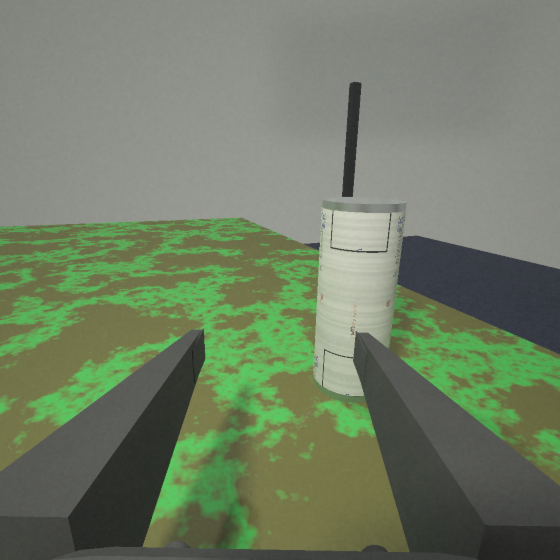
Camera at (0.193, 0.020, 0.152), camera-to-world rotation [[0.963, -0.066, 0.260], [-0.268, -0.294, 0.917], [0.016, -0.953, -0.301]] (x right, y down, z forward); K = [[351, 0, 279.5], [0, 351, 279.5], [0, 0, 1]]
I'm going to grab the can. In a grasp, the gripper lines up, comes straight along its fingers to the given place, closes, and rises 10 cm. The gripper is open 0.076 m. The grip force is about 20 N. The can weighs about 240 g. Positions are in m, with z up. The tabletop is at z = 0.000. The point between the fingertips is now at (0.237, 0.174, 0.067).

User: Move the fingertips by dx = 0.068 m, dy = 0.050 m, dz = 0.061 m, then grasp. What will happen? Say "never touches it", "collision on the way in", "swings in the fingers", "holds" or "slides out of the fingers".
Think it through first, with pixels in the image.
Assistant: Open fingertips: (302, 209) and (421, 211)
Their height above the table: 0.128 m
Way in: clear.
The fingers overlap it by 0.022 m from their tips.
Width at the pads: 0.051 m
Once gripped, the pads press on it about 15° from head-on.
Weight: about 240 g
Center of mass: (355, 297)
The pads can hold that.
Answer: holds

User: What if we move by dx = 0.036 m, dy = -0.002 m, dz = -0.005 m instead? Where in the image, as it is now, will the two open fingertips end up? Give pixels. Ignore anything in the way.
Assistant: (273, 345) and (415, 347)

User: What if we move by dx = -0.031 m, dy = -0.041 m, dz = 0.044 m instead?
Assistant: (115, 293) and (338, 297)

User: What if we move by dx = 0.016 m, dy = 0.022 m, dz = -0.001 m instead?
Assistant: (230, 324) and (361, 326)

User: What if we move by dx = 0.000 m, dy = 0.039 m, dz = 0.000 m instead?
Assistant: (200, 314) and (324, 316)

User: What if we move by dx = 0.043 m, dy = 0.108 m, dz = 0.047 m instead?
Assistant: (247, 219) and (344, 221)

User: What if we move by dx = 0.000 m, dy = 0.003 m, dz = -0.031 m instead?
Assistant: (207, 391) and (346, 393)

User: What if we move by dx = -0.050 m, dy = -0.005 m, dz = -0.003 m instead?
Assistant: (95, 367) and (260, 370)

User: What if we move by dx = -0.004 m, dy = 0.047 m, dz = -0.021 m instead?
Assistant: (194, 340) and (311, 342)
